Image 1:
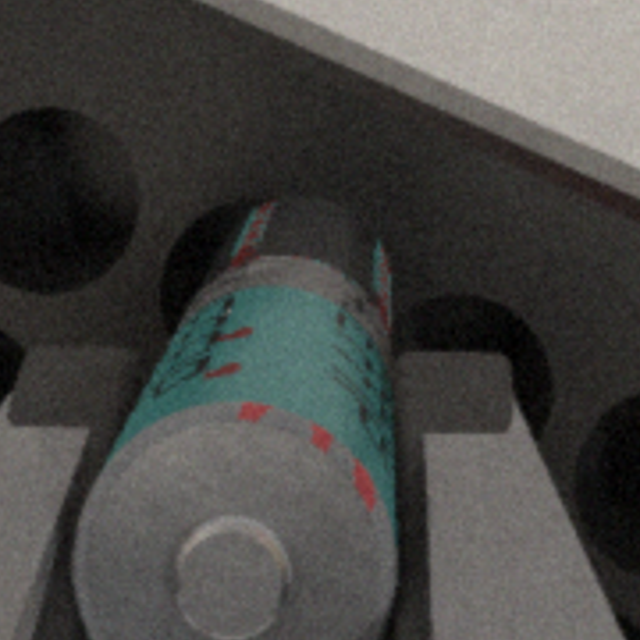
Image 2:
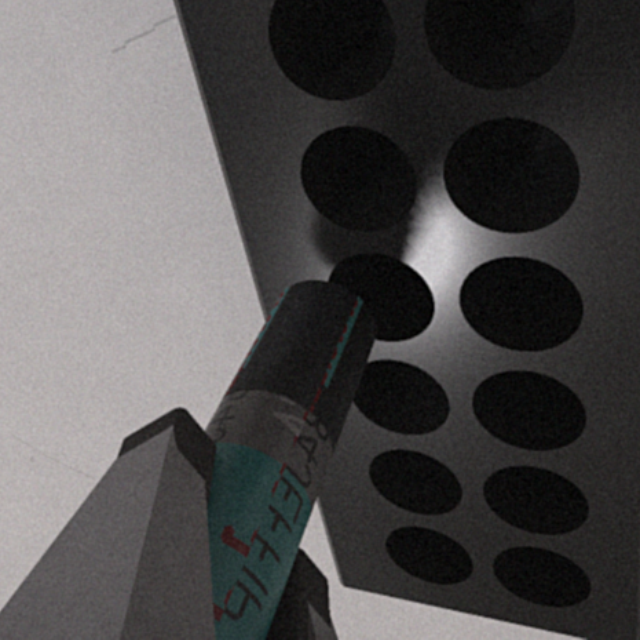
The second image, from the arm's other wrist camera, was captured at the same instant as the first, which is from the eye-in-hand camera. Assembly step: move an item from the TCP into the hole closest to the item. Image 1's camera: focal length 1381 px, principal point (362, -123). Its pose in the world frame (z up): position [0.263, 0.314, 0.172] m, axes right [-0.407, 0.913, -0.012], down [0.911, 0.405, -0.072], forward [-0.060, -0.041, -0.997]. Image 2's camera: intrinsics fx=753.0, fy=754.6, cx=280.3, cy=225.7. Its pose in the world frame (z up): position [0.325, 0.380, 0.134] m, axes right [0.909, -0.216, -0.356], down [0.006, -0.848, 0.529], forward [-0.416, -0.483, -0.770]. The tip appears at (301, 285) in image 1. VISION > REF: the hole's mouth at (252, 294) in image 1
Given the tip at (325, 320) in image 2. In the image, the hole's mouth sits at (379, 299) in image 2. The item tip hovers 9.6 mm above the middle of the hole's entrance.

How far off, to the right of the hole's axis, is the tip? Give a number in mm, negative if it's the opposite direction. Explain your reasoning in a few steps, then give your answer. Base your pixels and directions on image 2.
Tip at (325, 320), hole at (379, 299)
Gap along the axis ≈ 9.6 mm
Pushed straight in, it lands at (346, 279)
Its miss has a component of 38.4 px to the left
Scale that way ≈ 6.9 px/mm
Offset = 38.4 / 6.9 = 5.6 mm
So: -5.6
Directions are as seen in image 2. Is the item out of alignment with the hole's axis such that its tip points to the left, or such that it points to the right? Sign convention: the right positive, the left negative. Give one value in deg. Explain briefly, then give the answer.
Tip at (325, 320)
30 mm back along its center line: (243, 498)
If it were straight, that would be at (238, 498)
The difference has a component of 5.2 px to the right
At about 9.52 px/mm, that's 5.2 / 9.52 = 0.5 mm
Its tail end leans asin(0.5 / 30) = 1° that way, so its tip points to the left
So: -1
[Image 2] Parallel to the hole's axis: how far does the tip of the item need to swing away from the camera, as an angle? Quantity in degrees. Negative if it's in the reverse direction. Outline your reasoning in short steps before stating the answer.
If it were straight, the item would be seen about 44° from end-on
It's seen about 43° from end-on
Its tail end leans 44 - 43 = 1° nearer to the camera, so its tip points further from the camera
So: -1
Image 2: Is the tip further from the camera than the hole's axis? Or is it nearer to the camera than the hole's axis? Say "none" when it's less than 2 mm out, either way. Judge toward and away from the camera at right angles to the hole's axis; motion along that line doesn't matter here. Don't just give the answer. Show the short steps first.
Image 2: tip at (325, 320), hole at (379, 299)
Image 1: tip at (301, 285), hole at (252, 294)
Let g be the gap along the axis, d the offset away from image 2's camera, and s the offset to the right in image 2
s ≈ -5.6 mm
In image 2 it looks 5.6 mm out along the axis: 0.66 g + 0.76 d + 0.03 s = 5.6
In image 1 it looks 3.4 mm across the axis (right is positive): -0.86 d - 0.51 s = 3.4
Solving: g = 9.5 mm, d = -0.6 mm
So: none
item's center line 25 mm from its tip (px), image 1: (277, 386)
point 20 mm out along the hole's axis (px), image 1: (226, 357)
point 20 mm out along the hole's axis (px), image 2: (339, 395)
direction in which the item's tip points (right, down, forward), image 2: [0.34, -0.52, 0.78]
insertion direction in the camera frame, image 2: [0.36, -0.53, 0.77]
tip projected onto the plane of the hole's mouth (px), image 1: (308, 261)
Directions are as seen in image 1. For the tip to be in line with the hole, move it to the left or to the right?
left
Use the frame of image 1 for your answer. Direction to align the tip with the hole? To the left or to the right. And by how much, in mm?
left, 4.9 mm
